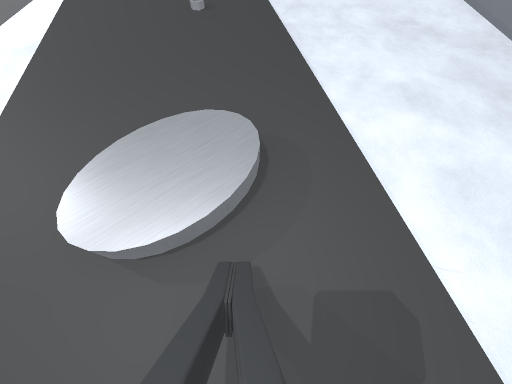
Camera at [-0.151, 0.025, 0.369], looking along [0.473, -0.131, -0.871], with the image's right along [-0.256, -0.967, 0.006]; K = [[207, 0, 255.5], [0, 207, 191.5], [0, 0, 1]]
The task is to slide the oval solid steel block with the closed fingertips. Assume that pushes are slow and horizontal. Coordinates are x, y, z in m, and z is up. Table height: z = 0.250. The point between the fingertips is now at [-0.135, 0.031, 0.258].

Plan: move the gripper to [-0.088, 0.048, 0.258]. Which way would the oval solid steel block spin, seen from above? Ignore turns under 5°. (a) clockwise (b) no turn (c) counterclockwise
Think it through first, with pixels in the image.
The push goes from [234, 276] to [191, 203].
In the image, it goes mostly up.
The center of mass is at [174, 174].
The push's line passes through the center of mass.
Pushing up, through the center of mass, slides it with almost no turn.
Answer: b

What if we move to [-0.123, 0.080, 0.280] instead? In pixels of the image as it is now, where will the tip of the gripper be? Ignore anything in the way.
[106, 273]

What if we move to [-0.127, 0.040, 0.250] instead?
[216, 268]
